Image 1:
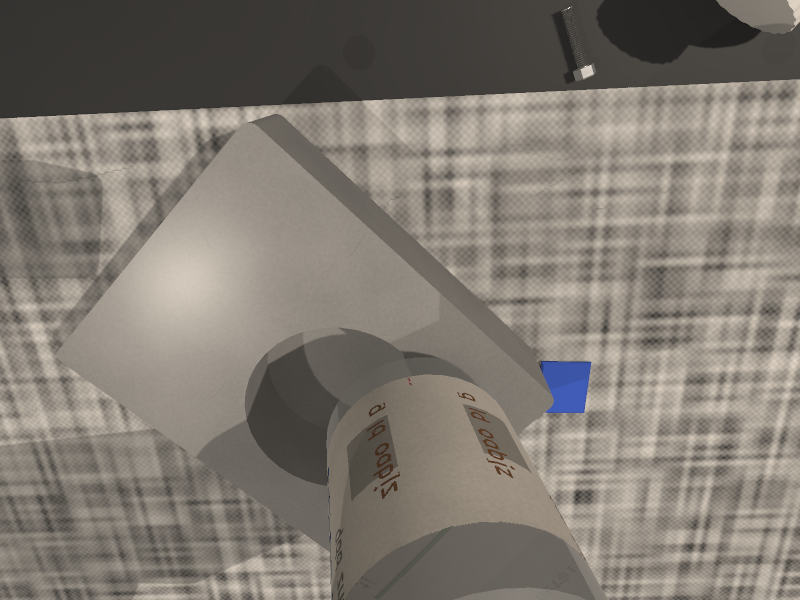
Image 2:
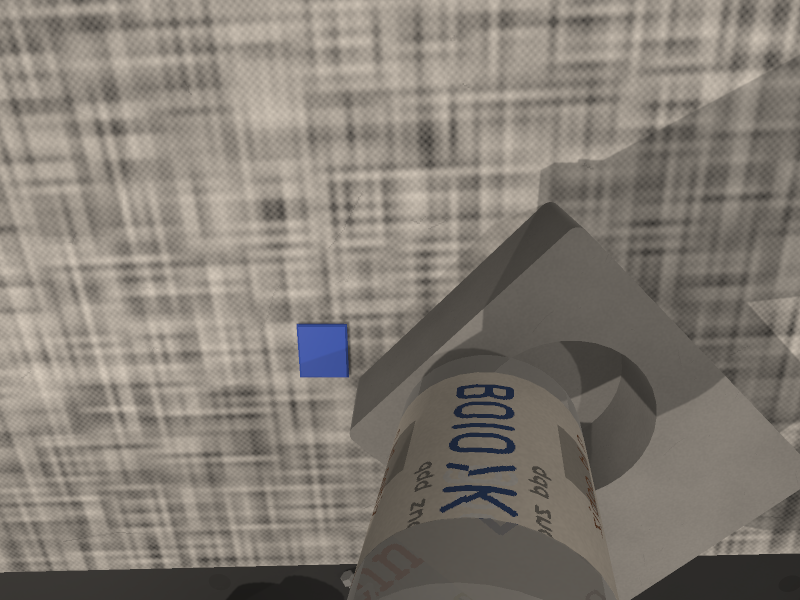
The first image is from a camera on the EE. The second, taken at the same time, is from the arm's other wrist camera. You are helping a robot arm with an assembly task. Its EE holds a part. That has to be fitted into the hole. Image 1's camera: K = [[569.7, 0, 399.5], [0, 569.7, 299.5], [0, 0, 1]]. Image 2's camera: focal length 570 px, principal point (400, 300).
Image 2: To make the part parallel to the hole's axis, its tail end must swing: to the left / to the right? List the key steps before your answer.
Leading end at (488, 429)
30 mm back along its center line: (485, 511)
If it were straight, that would be at (507, 513)
The difference has a component of 20.3 px to the left
At about 4.73 px/mm, that's 20.3 / 4.73 = 4.3 mm
Its tail end leans asin(4.3 / 30) = 8° that way, so its leading end points to the right
=> right
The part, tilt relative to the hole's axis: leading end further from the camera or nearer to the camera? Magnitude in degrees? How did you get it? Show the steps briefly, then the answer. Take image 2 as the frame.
Leading end at (488, 429)
30 mm back along its center line: (485, 511)
If it were straight, that would be at (507, 513)
The difference has a component of 5.9 px nearer to the camera
At about 3.78 px/mm, that's 5.9 / 3.78 = 1.6 mm
Its tail end leans asin(1.6 / 30) = 3° that way, so its leading end points further from the camera
=> 3 degrees further
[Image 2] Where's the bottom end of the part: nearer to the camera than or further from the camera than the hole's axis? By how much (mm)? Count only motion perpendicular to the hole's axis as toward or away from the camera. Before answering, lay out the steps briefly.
Image 2: leading end at (488, 429), hole at (562, 424)
Image 1: leading end at (414, 431), hole at (337, 412)
Let g be the gap along the axis, d the offset away from image 2's camera, and s the offset to the right in image 2
s ≈ -18.7 mm
In image 2 it looks -5.0 mm out along the axis: 0.6 g + 0.8 d + 0.08 s = -5.0
In image 1 it looks 1.2 mm out along the axis: 0.55 g - 0.7 d + 0.44 s = 1.2
Solving: g = 5.9 mm, d = -8.8 mm
=> 8.8 mm nearer
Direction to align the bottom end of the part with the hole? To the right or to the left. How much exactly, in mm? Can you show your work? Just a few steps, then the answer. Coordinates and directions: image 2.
Leading end at (488, 429), hole at (562, 424)
Gap along the axis ≈ 5.8 mm
Pushed straight in, it lands at (486, 417)
Its miss has a component of 70.2 px to the left
Scale that way ≈ 3.75 px/mm
Offset = 70.2 / 3.75 = 18.7 mm
=> 18.7 mm right
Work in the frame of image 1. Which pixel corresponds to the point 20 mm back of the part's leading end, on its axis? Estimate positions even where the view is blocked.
(428, 482)
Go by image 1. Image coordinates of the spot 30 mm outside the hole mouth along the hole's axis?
(321, 487)
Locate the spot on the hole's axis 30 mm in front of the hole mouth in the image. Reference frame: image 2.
(596, 502)
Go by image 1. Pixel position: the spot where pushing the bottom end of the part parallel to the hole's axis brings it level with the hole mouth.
(414, 419)
